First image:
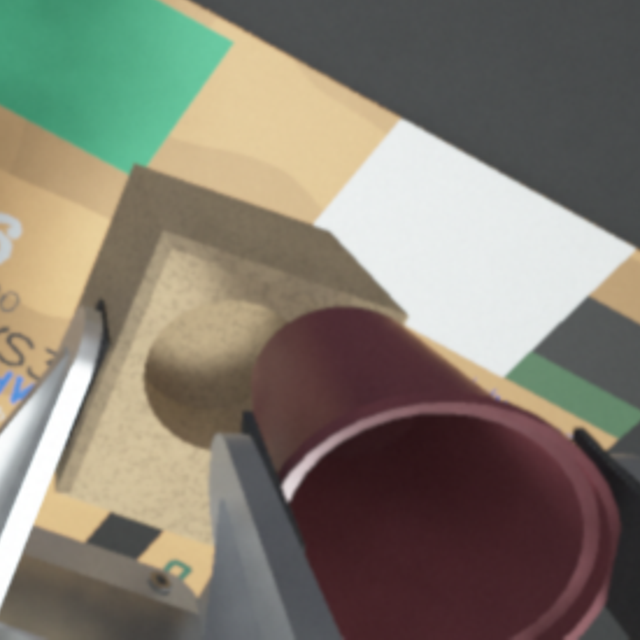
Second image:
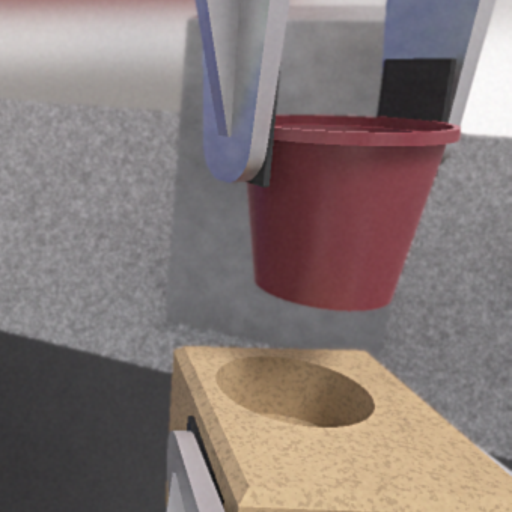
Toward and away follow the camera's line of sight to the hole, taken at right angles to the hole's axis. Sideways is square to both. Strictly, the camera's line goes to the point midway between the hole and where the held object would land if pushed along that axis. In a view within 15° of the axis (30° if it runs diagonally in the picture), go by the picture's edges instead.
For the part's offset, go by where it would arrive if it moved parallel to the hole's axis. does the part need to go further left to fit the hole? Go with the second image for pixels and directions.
yes
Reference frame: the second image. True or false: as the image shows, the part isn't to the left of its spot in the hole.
True
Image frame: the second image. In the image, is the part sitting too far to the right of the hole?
Yes
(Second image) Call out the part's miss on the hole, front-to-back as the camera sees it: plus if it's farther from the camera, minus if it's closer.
+13.6 mm
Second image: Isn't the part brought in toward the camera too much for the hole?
No
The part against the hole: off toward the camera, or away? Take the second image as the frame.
away
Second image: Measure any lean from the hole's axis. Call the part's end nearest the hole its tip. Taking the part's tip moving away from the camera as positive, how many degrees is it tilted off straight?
3°
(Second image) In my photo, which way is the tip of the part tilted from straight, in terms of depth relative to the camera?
Away from the camera
